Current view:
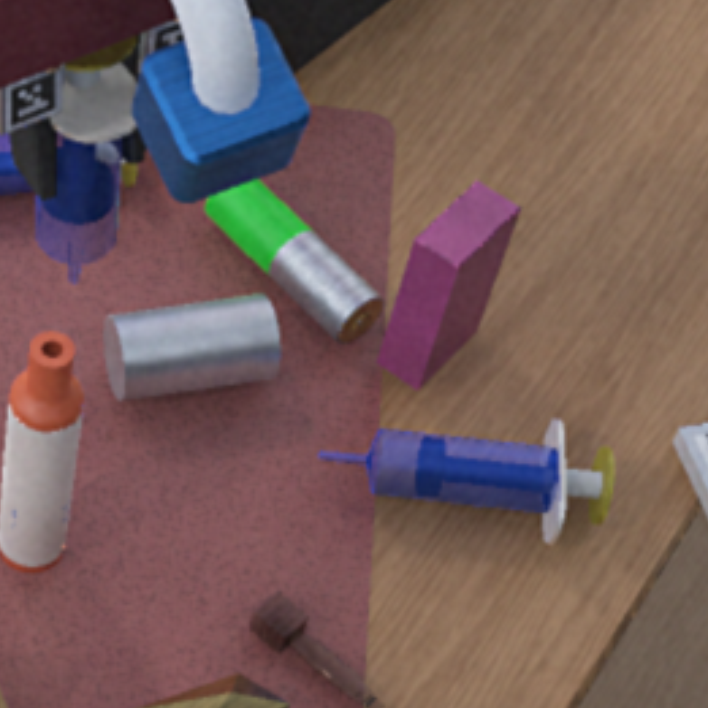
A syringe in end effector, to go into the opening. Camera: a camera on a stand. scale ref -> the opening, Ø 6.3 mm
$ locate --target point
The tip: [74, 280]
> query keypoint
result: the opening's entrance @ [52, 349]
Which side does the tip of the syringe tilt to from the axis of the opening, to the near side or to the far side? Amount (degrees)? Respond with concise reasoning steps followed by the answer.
Tip at [74, 280]
50 mm back along its center line: [79, 149]
If it were straight, that would be at [89, 154]
The difference has a component of 4.2 px to the far side
At about 2.93 px/mm, that's 4.2 / 2.93 = 1.4 mm
Its upper end leans asin(1.4 / 50) = 2° that way, so its tip points to the near side
Answer: 2° to the near side

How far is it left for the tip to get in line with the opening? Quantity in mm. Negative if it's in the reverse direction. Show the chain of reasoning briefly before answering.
Tip at [74, 280], opening at [52, 349]
Gap along the axis ≈ 32.2 mm
Pushed straight in, it lands at [66, 353]
Its miss has a component of 14.3 px right
Scale that way ≈ 3.55 px/mm
Offset = 14.3 / 3.55 = 4.0 mm
Answer: 4.0

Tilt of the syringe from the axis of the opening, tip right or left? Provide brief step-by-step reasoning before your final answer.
Tip at [74, 280]
50 mm back along its center line: [79, 149]
If it were straight, that would be at [89, 154]
The difference has a component of 10.6 px left
At about 3.97 px/mm, that's 10.6 / 3.97 = 2.7 mm
Its upper end leans asin(2.7 / 50) = 3° that way, so its tip points right
Answer: right

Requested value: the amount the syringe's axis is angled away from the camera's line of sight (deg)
42

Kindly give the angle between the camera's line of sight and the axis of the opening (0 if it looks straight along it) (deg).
38

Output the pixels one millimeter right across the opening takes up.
3.5

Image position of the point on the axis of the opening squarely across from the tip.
[60, 276]
